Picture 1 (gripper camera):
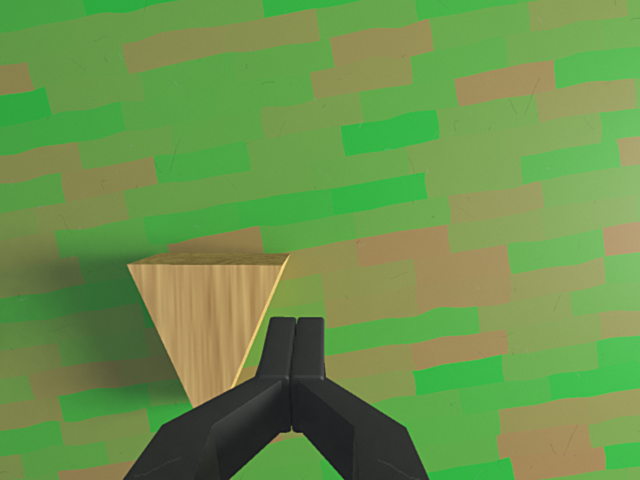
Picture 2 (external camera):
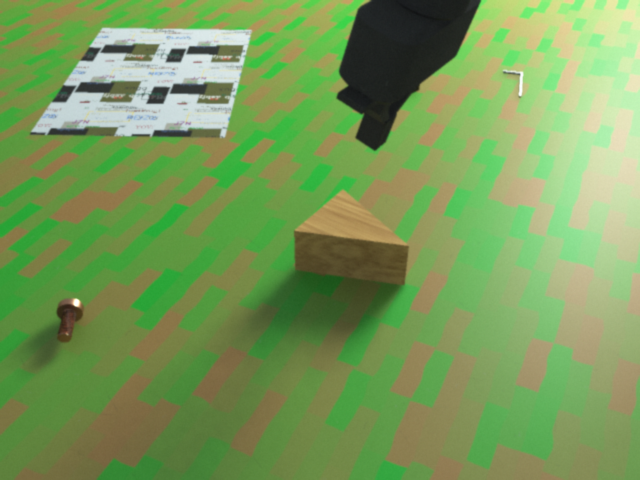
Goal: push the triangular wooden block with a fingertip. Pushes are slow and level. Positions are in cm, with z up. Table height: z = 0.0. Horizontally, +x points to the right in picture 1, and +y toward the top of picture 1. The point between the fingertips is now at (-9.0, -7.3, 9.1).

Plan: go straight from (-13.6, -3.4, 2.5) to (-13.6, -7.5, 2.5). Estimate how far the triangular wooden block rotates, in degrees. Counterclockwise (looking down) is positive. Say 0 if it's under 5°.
0
